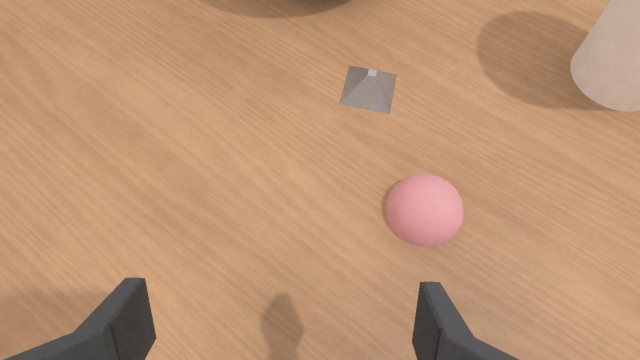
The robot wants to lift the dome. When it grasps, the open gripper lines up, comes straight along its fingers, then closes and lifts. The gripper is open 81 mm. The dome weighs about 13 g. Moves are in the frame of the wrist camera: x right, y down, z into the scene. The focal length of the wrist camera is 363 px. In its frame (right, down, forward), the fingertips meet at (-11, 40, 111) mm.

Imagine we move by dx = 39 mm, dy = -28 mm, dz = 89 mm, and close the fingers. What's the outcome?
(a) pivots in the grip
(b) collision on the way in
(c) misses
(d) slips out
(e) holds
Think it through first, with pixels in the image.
Open fingertips: (297, 200) and (443, 203)
Their height above the table: 12 mm
Way in: a finger hits the dome at (448, 225).
Answer: b
